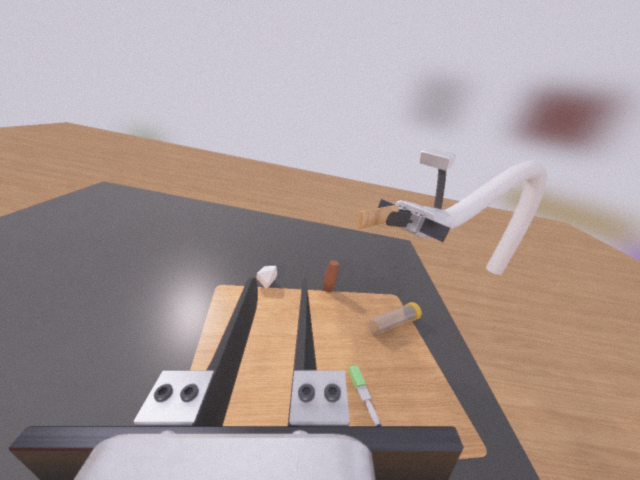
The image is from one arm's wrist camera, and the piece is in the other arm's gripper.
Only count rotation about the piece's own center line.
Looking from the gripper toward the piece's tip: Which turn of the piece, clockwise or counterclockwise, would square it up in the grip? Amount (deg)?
5° counterclockwise
